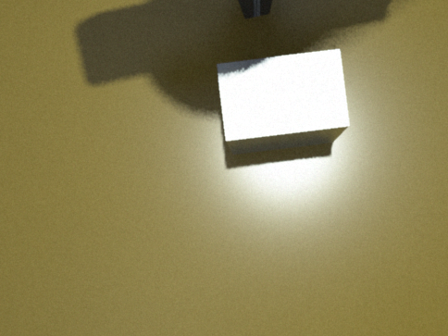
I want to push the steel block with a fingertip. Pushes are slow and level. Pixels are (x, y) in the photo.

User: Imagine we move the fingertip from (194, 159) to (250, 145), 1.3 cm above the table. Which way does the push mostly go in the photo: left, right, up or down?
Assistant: right

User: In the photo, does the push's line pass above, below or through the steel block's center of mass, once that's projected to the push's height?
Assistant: Below it

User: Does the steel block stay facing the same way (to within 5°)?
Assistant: No.
